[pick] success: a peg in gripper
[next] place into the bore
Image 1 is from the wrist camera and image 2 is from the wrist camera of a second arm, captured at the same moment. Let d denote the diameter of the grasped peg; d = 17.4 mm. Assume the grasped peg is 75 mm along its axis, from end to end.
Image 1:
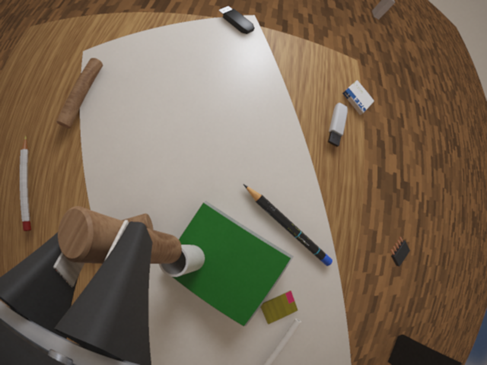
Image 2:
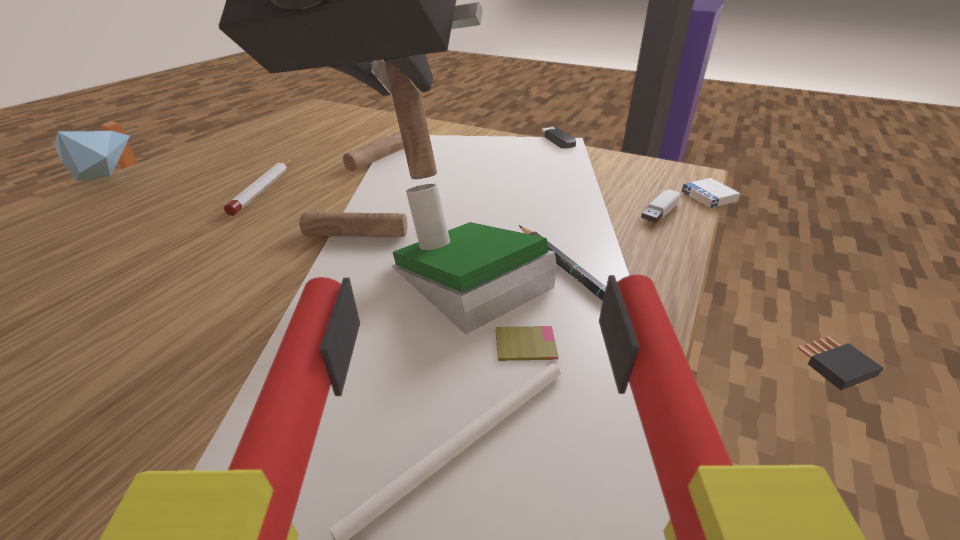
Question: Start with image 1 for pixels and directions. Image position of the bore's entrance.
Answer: (172, 260)
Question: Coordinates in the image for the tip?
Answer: (168, 248)
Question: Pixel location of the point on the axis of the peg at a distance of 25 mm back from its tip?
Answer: (148, 246)
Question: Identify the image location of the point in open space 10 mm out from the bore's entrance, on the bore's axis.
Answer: (166, 261)
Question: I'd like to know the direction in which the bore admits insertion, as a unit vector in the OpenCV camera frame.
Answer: [0.09, 0.28, 0.96]
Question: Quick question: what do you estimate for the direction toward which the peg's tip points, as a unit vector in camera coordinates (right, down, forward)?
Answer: [0.09, 0.32, 0.94]
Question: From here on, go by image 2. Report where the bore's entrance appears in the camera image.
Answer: (421, 187)
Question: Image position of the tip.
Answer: (424, 176)
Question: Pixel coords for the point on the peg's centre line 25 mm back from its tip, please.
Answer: (415, 137)
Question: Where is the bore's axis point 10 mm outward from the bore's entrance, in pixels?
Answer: (418, 172)
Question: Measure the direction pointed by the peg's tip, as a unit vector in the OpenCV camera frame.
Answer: [0.18, 0.93, 0.32]
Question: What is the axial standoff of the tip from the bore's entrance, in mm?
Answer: 5.3 mm
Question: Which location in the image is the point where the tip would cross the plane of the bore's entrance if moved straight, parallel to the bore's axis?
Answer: (426, 184)
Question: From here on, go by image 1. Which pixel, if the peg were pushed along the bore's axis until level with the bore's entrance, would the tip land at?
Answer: (172, 248)
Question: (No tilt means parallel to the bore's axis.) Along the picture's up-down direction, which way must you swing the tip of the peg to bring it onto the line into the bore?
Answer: Upward
